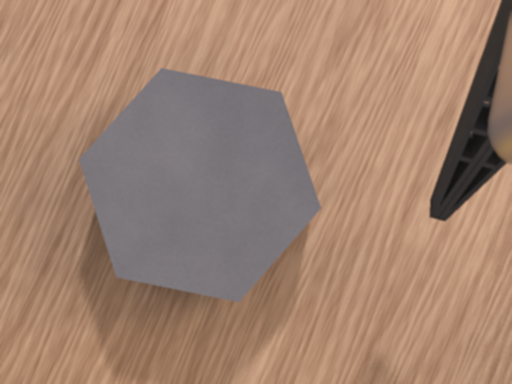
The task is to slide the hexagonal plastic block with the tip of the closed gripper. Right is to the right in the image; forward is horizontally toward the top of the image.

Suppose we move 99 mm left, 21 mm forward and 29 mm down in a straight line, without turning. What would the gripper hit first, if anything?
The hexagonal plastic block
